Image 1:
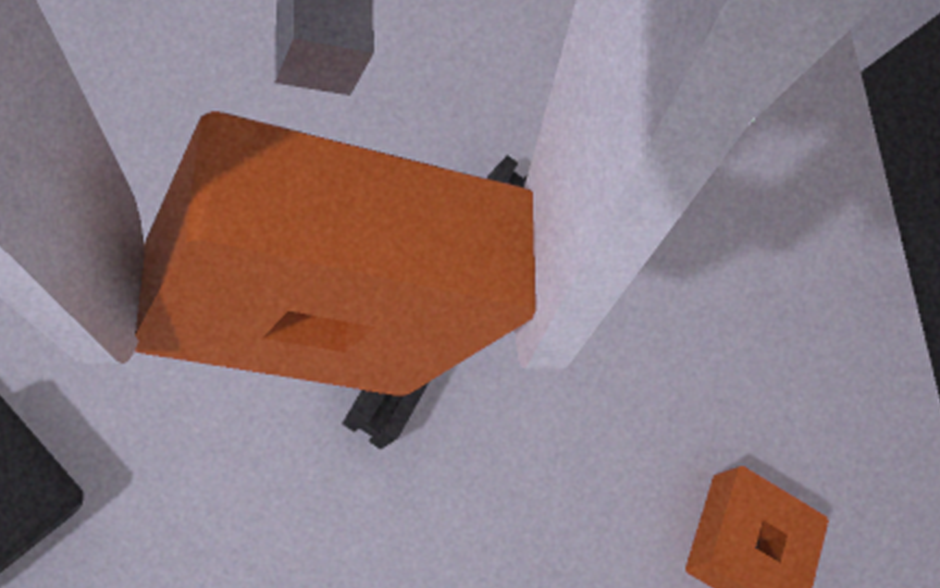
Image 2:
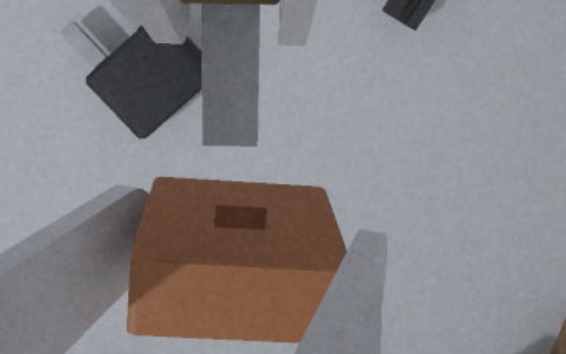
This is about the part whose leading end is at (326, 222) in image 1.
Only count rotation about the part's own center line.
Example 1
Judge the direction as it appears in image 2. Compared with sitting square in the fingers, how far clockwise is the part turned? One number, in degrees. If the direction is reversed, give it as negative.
-22
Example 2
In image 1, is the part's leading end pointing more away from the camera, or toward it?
Away
